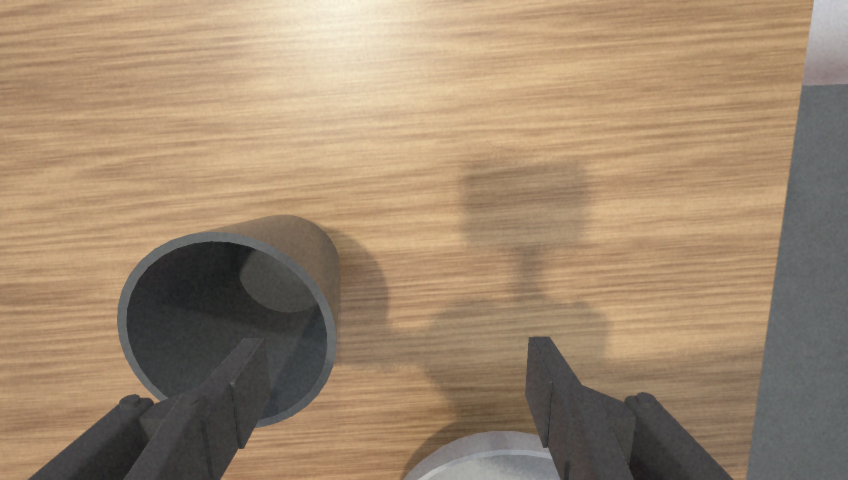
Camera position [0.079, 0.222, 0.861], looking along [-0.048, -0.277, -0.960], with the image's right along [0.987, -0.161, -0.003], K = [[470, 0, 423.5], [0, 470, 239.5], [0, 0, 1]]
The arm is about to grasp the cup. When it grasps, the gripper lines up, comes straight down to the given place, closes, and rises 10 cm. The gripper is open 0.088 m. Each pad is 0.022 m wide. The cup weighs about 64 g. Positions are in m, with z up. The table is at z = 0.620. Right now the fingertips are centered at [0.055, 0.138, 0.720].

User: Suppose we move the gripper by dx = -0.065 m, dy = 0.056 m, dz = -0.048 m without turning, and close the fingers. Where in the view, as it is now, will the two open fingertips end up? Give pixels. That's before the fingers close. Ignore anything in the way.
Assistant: [118, 208] and [330, 206]

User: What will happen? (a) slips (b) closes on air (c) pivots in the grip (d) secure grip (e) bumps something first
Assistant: a
